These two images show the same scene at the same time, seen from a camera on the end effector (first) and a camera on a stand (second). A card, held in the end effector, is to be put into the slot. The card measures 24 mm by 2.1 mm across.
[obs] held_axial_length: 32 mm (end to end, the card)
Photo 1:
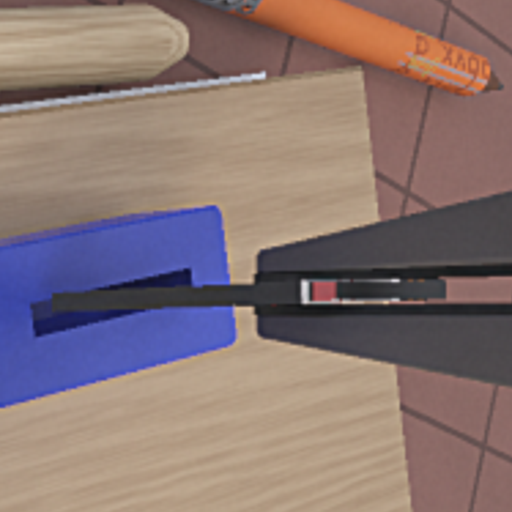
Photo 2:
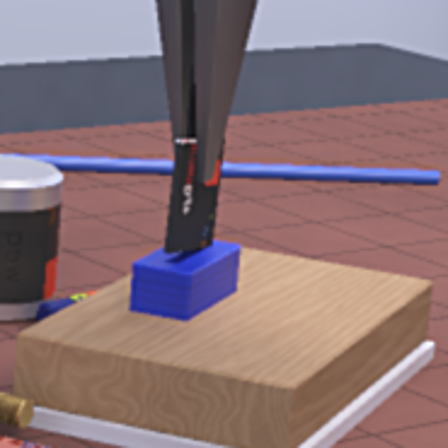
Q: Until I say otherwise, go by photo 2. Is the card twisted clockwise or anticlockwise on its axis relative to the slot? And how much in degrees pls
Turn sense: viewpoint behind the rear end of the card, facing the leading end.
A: 9° clockwise
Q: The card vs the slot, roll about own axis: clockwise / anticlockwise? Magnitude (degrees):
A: 9° clockwise
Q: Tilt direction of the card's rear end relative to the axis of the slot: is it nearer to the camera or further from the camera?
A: further
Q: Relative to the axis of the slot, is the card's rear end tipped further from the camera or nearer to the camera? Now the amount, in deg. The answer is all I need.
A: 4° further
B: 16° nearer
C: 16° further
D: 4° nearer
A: A
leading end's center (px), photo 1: (123, 300)
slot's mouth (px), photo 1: (115, 301)
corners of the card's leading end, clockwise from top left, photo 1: (50, 292), (189, 290), (189, 308), (51, 311)
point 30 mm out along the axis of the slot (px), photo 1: (335, 296)
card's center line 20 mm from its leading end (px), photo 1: (272, 294)
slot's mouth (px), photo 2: (188, 253)
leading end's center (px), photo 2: (188, 249)
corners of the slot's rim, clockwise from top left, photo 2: (163, 261), (198, 243), (211, 245), (177, 264)
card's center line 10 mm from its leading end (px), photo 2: (192, 215)
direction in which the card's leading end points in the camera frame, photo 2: [-0.10, 0.98, 0.16]
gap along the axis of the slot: 1.1 mm
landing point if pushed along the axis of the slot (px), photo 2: (188, 253)
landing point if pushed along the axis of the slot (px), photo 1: (116, 300)
